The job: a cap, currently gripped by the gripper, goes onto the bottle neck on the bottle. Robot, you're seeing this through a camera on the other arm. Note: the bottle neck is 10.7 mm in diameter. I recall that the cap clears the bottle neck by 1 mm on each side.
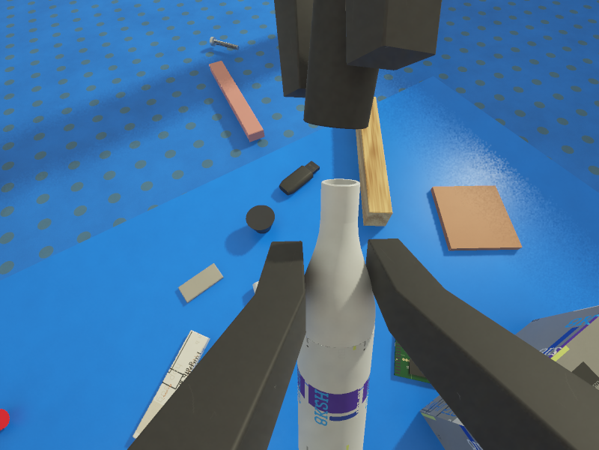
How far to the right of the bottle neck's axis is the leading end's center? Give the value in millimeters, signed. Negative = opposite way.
-1.9

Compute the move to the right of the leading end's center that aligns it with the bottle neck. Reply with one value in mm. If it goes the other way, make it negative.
+1.9

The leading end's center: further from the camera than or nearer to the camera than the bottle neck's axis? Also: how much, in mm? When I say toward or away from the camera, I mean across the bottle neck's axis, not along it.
1.3 mm nearer

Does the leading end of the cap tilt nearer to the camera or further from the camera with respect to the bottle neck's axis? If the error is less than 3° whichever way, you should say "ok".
further

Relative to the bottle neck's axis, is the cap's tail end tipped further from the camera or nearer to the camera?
nearer

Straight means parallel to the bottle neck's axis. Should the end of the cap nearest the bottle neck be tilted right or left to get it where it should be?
right
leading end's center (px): (335, 123)
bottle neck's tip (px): (340, 182)
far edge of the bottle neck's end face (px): (340, 178)
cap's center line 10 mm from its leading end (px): (341, 79)
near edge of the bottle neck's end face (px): (340, 185)
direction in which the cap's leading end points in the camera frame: [-0.08, 0.88, 0.46]
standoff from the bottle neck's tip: 15.0 mm
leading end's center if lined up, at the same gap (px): (342, 123)
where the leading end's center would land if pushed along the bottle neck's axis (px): (333, 182)
